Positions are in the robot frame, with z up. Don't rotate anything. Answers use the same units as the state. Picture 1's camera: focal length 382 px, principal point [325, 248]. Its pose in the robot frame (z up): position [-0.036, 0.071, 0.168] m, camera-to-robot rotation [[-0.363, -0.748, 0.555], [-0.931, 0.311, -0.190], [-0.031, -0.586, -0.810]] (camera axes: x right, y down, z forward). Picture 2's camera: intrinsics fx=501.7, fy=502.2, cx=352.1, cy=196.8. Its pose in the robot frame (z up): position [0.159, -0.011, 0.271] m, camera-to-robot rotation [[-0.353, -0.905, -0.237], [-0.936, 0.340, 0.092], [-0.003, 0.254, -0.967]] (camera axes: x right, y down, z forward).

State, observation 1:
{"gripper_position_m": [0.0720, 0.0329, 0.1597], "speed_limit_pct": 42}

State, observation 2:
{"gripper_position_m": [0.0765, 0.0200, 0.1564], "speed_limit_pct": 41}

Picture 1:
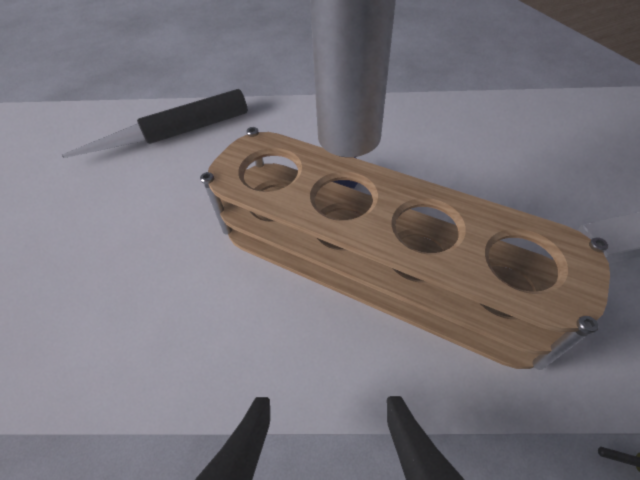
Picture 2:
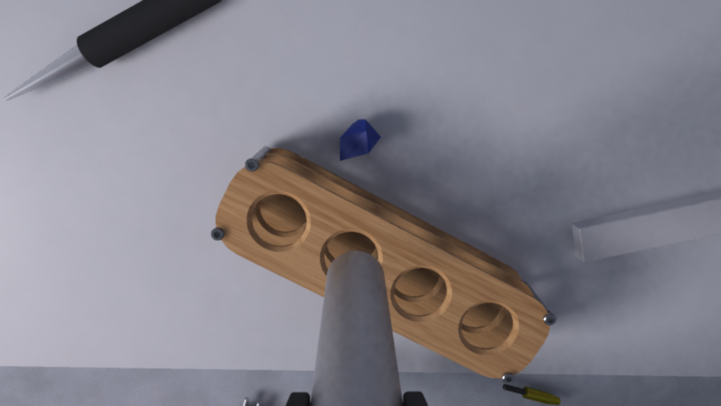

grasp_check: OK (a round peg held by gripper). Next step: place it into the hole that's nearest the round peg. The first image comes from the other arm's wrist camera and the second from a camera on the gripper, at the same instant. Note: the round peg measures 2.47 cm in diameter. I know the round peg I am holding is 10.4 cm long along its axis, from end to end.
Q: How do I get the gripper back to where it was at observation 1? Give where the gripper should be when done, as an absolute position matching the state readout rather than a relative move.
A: [0.0720, 0.0329, 0.1597]

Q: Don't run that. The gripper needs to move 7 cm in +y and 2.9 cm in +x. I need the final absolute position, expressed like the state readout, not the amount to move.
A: [0.1055, 0.0900, 0.1564]

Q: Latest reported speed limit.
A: 41%

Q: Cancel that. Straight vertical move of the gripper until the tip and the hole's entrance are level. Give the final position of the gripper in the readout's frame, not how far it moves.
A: [0.0765, 0.0200, 0.1286]
